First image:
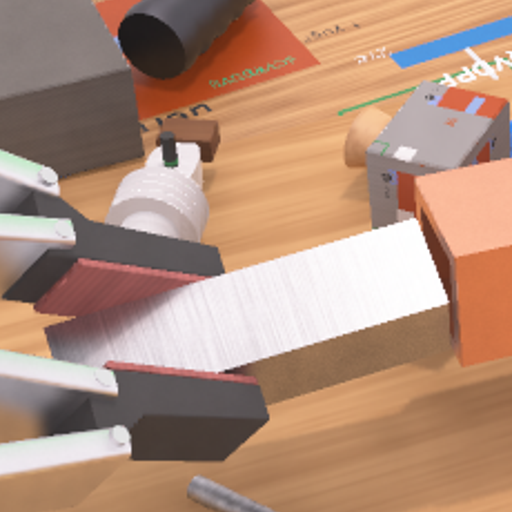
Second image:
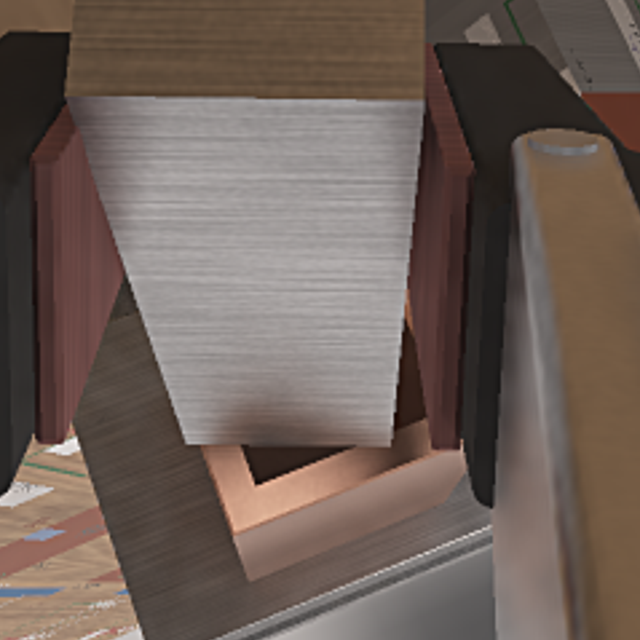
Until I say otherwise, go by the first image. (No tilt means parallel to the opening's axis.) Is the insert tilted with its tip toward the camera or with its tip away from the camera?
It's tilted 4° with its tip toward the camera.
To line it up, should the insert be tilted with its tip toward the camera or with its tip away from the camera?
Tilt it 4° with its tip away from the camera.
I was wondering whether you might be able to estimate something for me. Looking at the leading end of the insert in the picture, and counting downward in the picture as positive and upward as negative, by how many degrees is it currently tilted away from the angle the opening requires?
-4°
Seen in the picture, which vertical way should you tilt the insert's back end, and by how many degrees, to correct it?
Up, 4°
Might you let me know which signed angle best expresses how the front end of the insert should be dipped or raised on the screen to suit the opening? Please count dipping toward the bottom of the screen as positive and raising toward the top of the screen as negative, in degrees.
+4°
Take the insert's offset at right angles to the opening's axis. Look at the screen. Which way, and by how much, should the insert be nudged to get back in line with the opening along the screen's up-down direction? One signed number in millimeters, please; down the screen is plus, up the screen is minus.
-2.7 mm
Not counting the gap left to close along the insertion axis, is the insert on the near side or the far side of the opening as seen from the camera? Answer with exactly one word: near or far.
near
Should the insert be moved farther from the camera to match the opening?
Yes
